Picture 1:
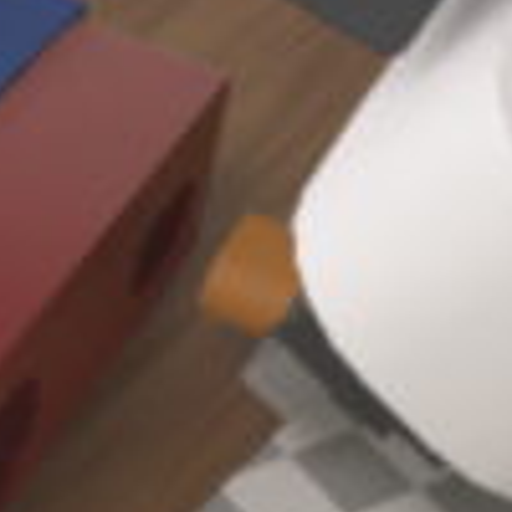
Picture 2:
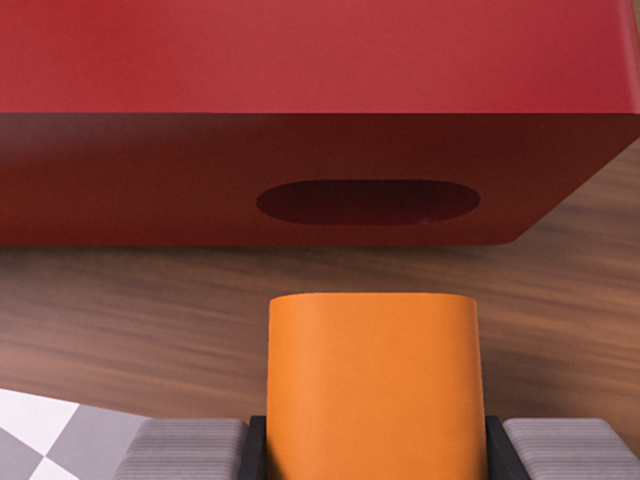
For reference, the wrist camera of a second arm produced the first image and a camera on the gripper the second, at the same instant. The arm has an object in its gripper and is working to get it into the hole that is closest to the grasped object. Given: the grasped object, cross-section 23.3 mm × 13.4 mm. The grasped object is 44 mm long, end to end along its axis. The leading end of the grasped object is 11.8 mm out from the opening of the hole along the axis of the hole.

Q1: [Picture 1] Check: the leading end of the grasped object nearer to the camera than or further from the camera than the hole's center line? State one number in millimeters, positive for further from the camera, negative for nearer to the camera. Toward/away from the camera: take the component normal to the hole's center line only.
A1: 0.3
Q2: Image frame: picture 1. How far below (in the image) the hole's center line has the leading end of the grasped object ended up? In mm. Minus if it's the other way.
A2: -0.1
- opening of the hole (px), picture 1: (163, 236)
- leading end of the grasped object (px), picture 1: (226, 262)
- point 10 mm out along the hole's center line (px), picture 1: (216, 258)
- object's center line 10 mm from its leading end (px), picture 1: (281, 285)
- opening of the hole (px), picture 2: (367, 205)
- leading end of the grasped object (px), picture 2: (371, 303)
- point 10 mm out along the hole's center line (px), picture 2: (369, 287)
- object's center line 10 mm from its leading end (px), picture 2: (373, 394)
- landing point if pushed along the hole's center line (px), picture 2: (369, 205)
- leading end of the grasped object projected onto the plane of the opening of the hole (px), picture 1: (163, 236)
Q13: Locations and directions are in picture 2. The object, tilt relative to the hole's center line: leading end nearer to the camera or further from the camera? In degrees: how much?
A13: 0°
